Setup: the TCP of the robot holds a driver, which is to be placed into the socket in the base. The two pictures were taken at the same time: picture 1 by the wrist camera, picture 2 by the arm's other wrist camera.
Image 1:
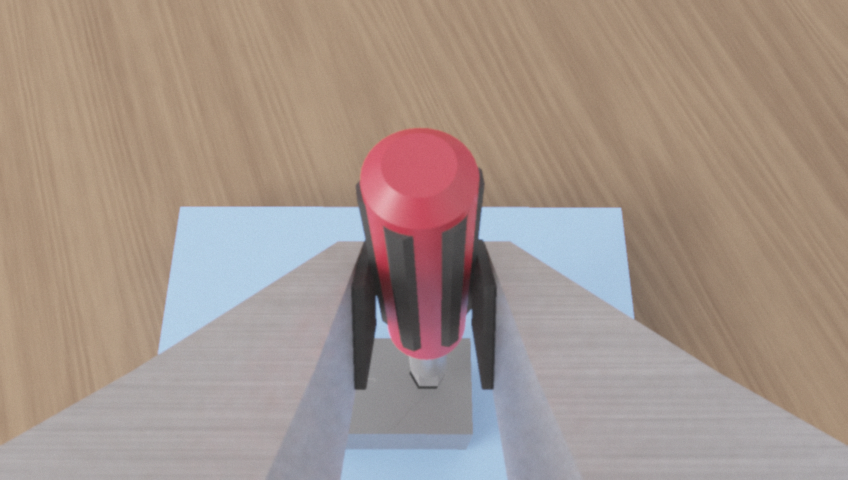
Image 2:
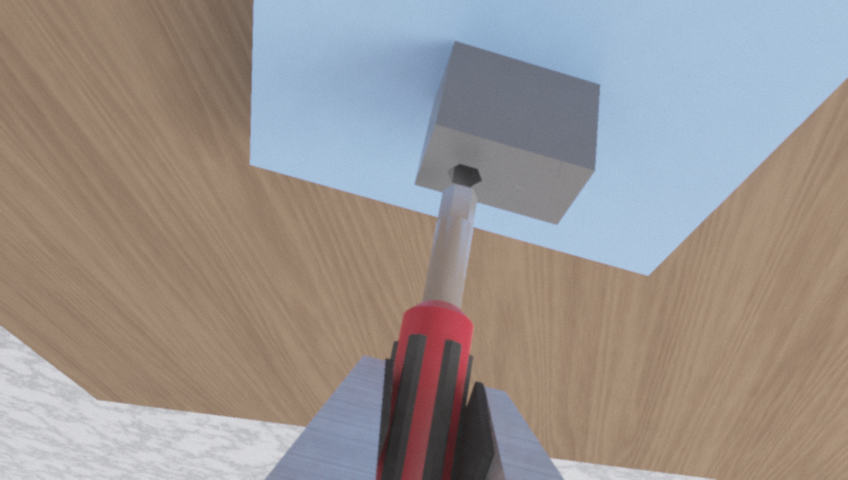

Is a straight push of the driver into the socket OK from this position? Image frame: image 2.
No. Swing the driver's back end 3° toward the camera, pivoting on its leading end. Move the driver 1.0 mm away from the camera. Then push it straight in.
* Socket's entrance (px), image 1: (427, 373)
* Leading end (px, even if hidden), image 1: (428, 371)
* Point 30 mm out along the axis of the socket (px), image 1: (428, 342)
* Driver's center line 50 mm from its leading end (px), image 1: (425, 295)
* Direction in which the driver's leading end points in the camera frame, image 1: [0.02, 0.45, 0.89]
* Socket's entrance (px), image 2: (464, 175)
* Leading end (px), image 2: (460, 192)
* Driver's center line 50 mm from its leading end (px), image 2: (427, 382)
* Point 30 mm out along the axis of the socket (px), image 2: (445, 274)
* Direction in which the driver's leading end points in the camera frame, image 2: [0.17, -0.85, 0.50]
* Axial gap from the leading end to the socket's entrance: 6.4 mm
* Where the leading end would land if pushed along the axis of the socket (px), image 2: (464, 173)
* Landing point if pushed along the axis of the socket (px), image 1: (428, 376)
